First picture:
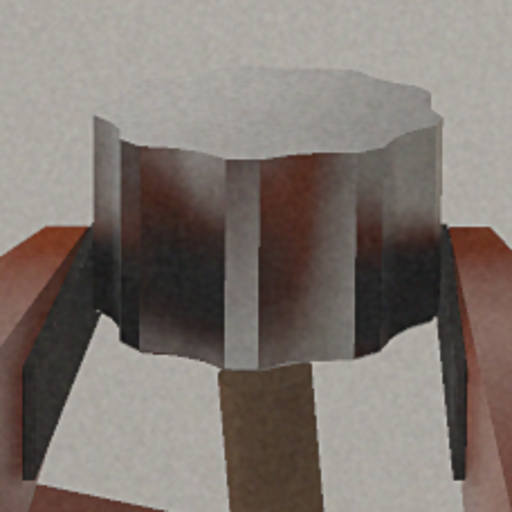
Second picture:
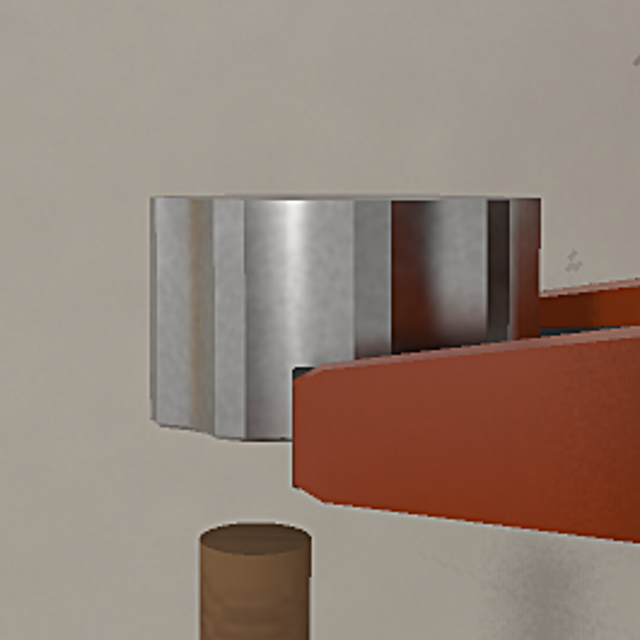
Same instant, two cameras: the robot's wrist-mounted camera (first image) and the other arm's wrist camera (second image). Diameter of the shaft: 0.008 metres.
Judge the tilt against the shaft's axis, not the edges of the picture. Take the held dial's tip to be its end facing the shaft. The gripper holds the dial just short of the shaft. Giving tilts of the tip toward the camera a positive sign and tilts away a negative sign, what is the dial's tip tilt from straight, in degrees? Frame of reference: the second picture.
+5°

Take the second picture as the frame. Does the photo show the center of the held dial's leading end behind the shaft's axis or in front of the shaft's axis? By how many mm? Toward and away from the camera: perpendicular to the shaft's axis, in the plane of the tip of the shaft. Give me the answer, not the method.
1.5 mm behind

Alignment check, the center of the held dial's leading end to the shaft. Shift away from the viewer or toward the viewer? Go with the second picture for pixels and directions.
toward

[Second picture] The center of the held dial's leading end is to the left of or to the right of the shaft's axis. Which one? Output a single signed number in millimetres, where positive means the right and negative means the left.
6.3
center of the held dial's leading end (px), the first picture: (268, 300)
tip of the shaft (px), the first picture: (264, 370)
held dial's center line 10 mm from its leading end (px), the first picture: (269, 179)
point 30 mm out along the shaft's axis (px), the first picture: (234, 25)
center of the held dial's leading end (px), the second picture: (345, 416)
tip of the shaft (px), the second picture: (255, 538)
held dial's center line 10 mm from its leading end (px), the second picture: (345, 278)
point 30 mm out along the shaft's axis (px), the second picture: (259, 120)
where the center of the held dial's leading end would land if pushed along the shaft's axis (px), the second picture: (343, 532)
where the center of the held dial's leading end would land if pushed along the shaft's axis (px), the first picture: (277, 403)

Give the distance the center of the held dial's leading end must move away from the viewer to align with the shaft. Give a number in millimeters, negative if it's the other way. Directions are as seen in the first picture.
6.5

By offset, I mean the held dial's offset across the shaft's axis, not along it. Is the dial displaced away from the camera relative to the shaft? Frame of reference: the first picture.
No
